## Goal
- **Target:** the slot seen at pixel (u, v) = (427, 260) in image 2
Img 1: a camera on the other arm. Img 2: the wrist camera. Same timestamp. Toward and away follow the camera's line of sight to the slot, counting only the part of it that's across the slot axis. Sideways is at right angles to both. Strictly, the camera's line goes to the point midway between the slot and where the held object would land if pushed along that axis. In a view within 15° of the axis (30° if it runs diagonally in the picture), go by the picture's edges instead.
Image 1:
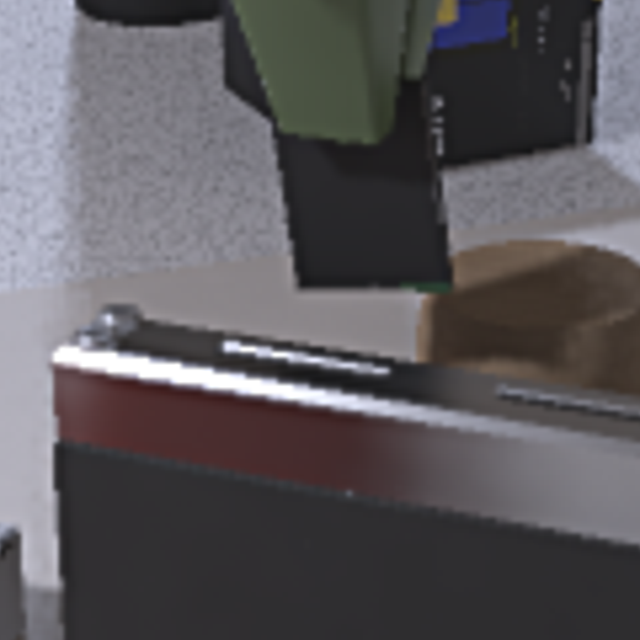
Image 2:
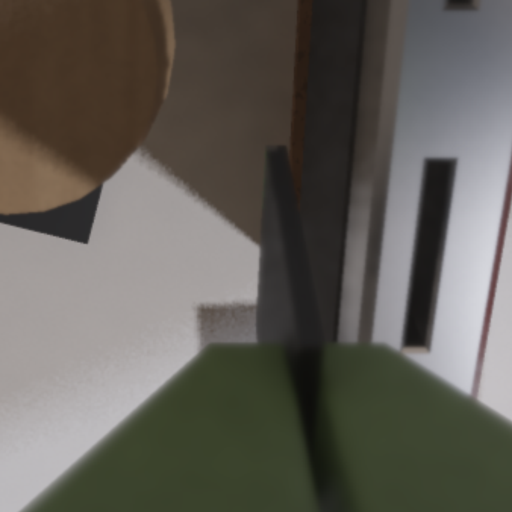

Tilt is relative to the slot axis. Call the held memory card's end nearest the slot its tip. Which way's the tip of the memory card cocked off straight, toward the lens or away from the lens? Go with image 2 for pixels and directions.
Toward
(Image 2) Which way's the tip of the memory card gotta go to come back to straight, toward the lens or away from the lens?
Away
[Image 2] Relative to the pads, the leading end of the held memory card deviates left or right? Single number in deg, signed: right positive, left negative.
-0.5
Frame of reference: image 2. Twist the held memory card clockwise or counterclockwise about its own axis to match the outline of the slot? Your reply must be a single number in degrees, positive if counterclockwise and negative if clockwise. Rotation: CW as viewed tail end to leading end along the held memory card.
0.0
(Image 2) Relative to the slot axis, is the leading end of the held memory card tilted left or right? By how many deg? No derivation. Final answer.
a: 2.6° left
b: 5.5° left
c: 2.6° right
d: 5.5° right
c
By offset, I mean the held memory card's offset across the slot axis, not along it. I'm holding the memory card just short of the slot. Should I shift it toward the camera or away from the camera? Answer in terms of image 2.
I should shift it away from the camera.
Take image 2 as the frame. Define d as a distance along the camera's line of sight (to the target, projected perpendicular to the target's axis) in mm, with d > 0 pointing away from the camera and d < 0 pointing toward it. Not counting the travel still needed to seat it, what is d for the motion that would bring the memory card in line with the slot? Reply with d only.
11.1
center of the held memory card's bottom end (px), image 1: [375, 289]
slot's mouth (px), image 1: [299, 360]
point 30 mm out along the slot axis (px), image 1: [298, 163]
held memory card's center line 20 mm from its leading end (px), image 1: [357, 161]
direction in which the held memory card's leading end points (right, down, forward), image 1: [0.19, 0.90, 0.40]
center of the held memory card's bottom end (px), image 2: [269, 240]
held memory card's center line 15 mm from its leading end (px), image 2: [281, 326]
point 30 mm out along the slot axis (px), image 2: [502, 414]
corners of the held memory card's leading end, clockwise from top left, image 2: [265, 144], [286, 144], [273, 324], [255, 324]
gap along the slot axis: 4.0 mm
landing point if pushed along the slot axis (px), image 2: [266, 225]
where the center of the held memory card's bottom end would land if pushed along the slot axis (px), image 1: [374, 314]
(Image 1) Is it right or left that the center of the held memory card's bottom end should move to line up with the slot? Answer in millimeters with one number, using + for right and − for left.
-10.9
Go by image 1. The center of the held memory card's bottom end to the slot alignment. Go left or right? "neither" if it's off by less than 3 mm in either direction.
left
